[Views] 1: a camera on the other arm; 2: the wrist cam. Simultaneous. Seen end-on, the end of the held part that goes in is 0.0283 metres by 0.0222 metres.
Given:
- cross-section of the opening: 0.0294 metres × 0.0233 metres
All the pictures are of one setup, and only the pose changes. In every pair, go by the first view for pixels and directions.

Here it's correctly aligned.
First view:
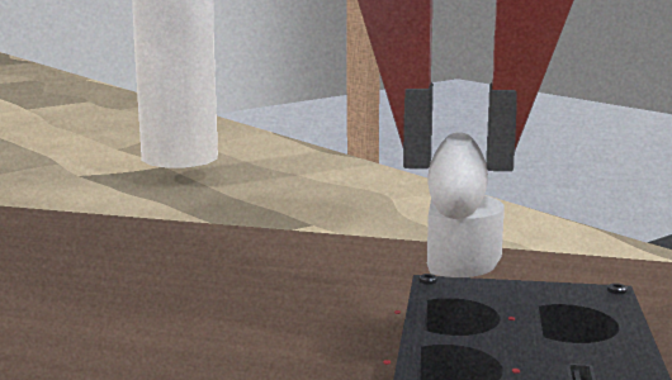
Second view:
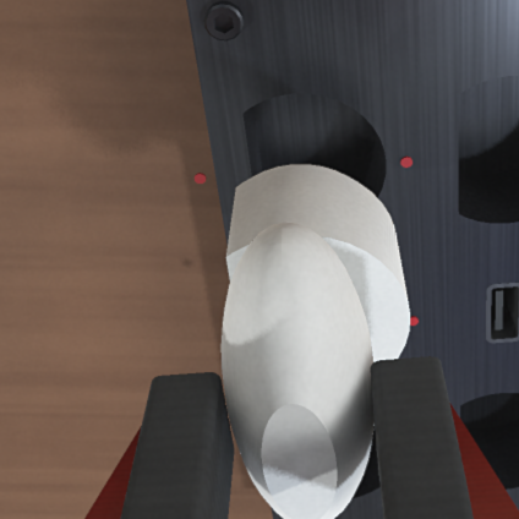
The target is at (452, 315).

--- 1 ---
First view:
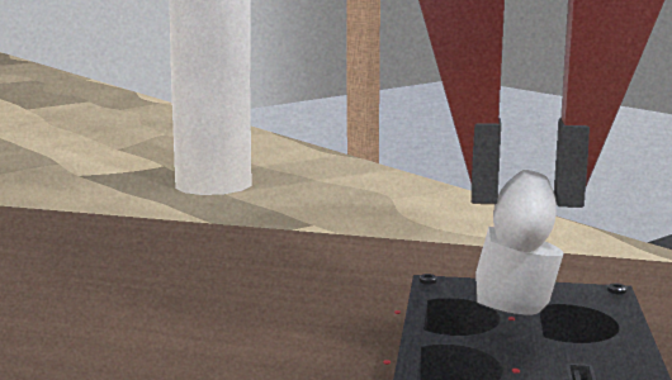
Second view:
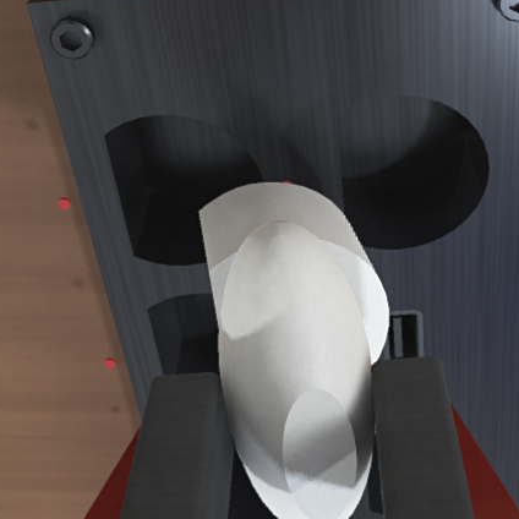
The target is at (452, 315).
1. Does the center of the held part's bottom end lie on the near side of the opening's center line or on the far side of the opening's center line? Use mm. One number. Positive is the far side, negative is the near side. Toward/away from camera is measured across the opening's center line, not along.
-5.9
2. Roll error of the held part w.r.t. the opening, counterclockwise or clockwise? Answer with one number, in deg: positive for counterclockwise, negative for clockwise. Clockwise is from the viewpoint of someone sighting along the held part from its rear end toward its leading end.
0
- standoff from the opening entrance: 9.1 mm

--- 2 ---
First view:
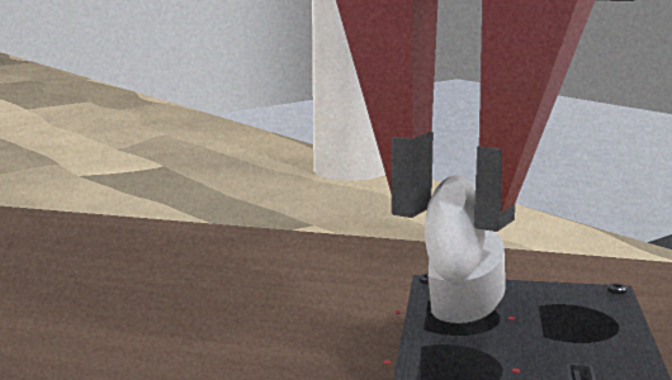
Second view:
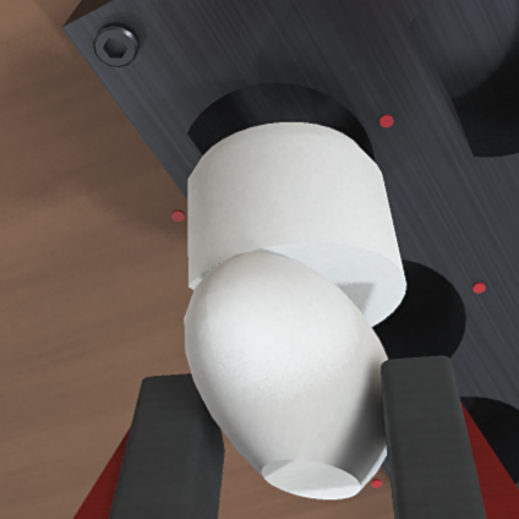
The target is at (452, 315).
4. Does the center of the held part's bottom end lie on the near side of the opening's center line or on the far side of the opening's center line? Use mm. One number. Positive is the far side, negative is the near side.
+2.2
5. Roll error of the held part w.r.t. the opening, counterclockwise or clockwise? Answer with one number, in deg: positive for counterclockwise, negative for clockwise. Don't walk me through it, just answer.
0
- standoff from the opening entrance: 6.3 mm

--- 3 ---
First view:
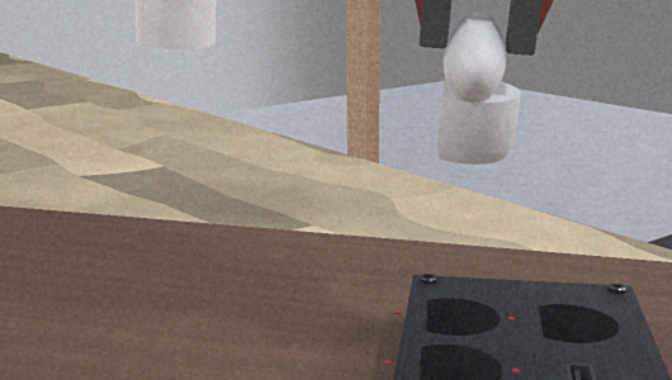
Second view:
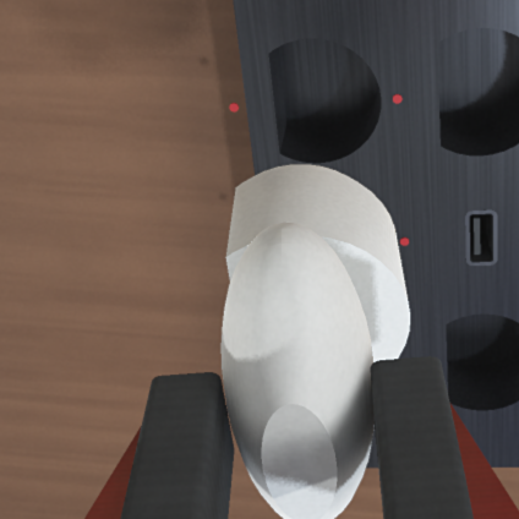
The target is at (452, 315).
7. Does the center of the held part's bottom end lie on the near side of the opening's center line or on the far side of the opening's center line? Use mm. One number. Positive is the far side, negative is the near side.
+0.9
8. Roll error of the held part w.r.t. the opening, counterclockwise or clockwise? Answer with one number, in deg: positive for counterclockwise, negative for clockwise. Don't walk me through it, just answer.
0
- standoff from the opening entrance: 53.6 mm
